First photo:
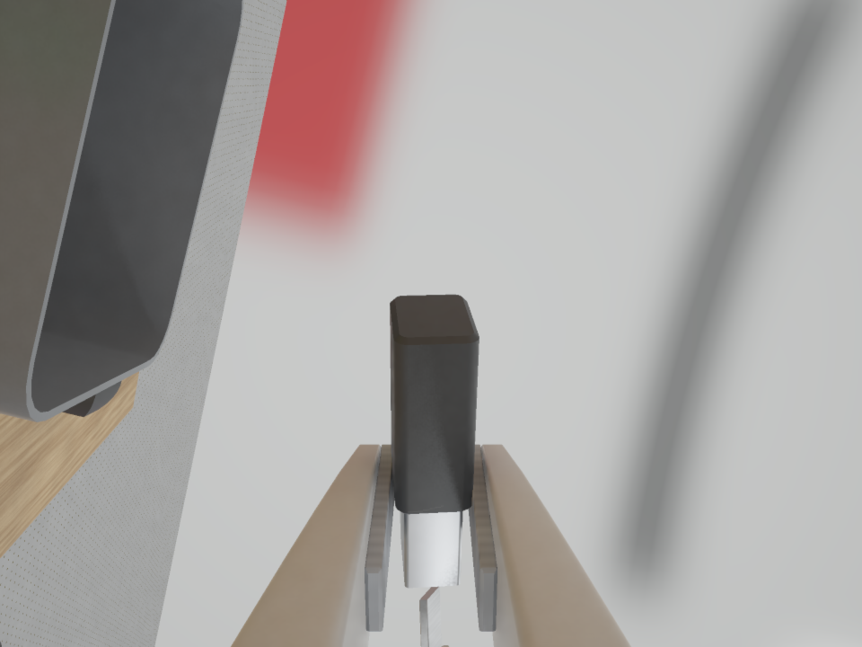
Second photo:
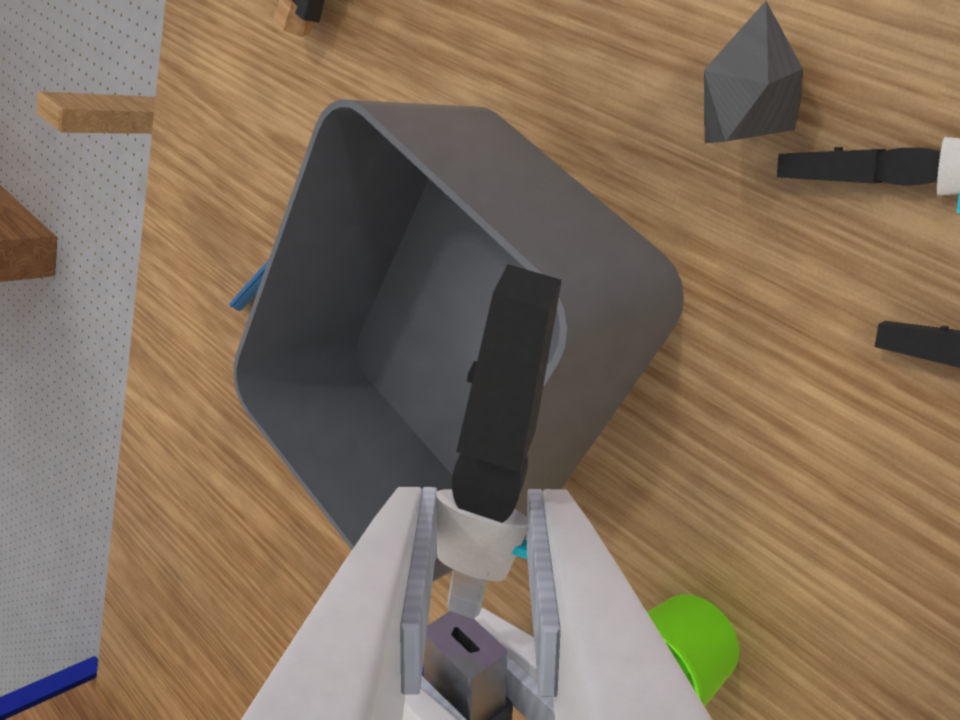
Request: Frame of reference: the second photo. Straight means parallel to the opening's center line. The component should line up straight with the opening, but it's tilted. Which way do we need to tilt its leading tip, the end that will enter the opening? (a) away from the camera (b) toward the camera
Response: b

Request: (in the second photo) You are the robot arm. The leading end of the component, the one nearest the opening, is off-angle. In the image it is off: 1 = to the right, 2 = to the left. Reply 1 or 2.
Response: 2

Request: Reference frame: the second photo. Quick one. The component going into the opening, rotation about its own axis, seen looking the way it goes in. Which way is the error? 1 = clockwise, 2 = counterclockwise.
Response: 2
